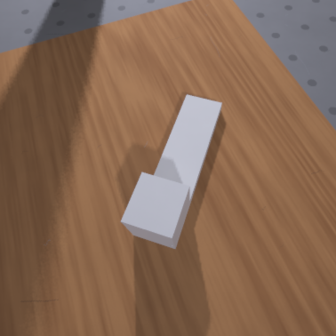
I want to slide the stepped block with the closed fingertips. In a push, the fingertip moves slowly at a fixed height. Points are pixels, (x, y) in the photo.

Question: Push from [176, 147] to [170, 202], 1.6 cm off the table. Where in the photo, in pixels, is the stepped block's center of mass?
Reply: [172, 181]

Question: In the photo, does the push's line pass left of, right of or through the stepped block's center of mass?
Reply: Through it

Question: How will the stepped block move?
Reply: It slides along with almost no turn.
